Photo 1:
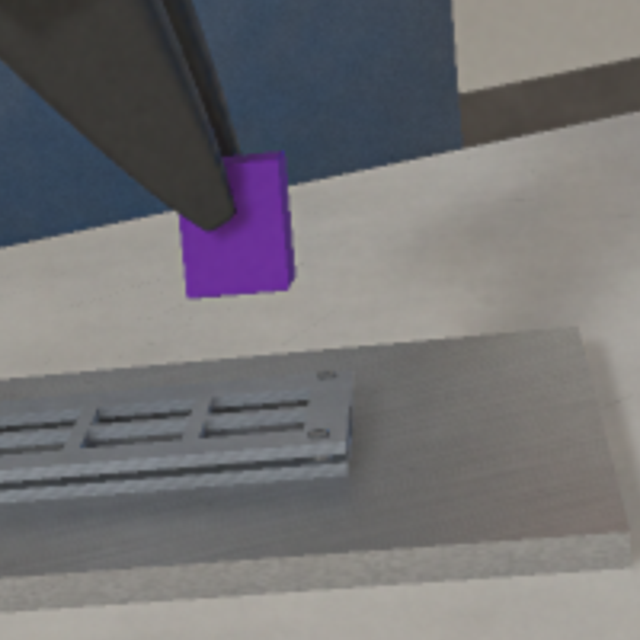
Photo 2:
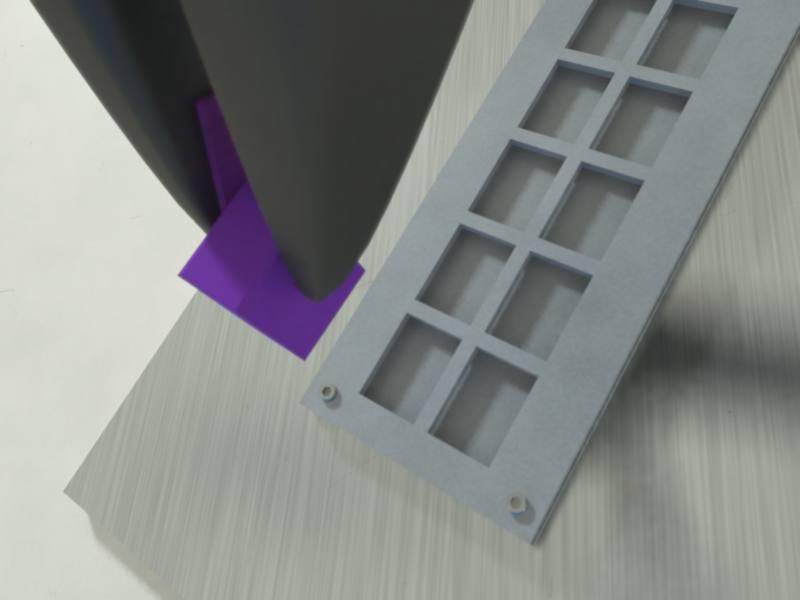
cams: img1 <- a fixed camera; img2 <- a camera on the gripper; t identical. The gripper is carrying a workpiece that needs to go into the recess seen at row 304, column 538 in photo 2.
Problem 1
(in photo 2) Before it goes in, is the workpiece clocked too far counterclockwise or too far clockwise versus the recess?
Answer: clockwise
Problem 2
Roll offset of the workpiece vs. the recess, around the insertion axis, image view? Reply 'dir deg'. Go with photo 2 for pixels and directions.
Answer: cw 2.8
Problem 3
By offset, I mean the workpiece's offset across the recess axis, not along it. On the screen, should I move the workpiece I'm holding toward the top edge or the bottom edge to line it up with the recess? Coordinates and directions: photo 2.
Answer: top
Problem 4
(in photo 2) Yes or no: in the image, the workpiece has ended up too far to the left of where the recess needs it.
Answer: Yes
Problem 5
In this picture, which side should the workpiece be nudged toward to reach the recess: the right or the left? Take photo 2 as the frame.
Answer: It should be nudged toward the right.
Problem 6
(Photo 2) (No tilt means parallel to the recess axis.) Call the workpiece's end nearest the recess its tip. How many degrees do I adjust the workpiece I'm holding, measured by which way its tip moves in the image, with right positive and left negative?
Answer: 1.7°
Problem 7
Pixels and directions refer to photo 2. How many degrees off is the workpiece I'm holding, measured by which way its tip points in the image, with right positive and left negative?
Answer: -1.7°
